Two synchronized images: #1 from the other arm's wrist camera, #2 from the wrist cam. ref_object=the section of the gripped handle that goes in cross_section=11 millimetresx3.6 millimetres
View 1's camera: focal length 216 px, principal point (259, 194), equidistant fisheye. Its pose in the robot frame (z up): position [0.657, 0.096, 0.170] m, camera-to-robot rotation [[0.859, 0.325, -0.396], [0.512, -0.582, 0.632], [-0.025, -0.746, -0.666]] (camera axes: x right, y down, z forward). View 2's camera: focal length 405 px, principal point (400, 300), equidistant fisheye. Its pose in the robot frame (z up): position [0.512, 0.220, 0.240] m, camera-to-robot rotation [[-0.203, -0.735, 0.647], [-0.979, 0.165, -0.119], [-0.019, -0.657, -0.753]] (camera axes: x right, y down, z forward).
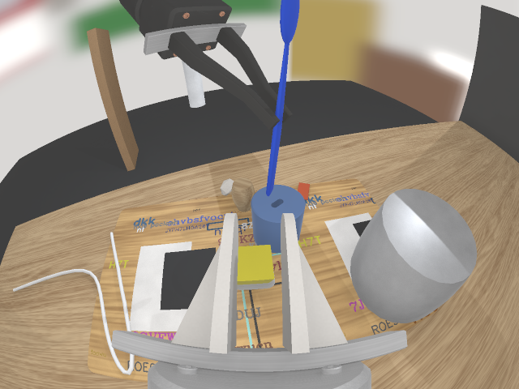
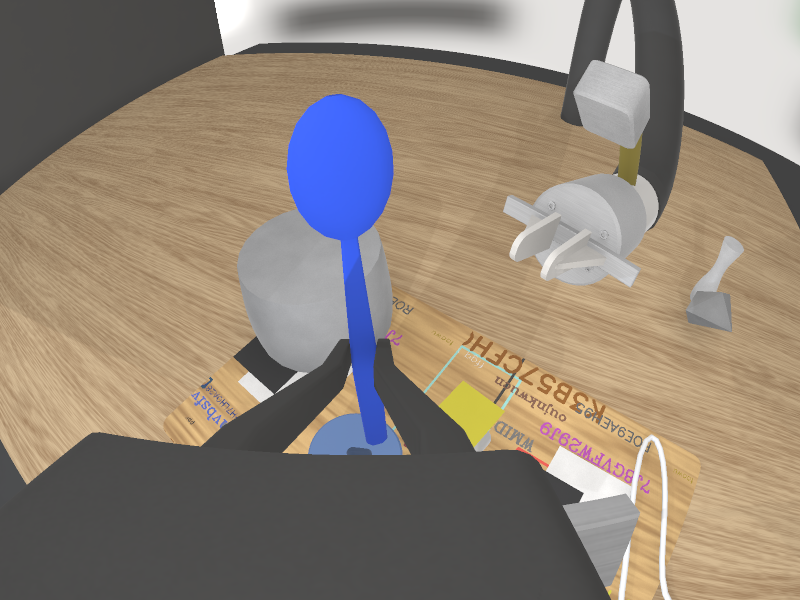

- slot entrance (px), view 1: (277, 203)
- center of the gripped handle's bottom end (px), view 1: (269, 193)
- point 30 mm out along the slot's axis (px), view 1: (278, 178)
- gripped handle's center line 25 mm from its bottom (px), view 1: (272, 172)
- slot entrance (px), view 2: (359, 453)
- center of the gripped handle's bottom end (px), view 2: (377, 442)
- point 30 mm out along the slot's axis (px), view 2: (352, 433)
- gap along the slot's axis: 19.4 mm
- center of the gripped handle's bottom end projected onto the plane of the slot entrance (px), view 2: (379, 454)
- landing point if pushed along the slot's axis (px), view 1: (269, 209)
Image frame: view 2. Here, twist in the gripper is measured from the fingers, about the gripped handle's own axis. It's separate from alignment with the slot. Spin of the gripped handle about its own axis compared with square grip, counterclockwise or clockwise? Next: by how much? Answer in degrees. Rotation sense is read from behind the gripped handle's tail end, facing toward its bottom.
16 degrees counterclockwise
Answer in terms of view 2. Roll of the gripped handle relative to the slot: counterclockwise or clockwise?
counterclockwise
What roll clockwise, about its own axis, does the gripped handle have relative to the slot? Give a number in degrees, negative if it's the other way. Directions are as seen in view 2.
-23
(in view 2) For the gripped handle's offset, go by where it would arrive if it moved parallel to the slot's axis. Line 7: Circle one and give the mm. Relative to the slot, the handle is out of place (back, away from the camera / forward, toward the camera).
Forward, toward the camera, 3.7 mm
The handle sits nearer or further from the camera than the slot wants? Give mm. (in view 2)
Nearer, 3.7 mm.
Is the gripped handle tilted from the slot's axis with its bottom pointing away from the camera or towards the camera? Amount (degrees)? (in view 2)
6 degrees towards
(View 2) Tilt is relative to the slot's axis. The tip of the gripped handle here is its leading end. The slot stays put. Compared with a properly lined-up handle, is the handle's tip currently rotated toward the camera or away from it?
The tip is rotated 6° toward the camera.
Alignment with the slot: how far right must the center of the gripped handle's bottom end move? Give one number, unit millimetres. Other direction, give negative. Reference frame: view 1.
7.7
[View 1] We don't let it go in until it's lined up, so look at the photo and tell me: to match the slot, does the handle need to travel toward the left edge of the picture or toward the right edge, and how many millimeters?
Toward the right edge, 7.7 mm
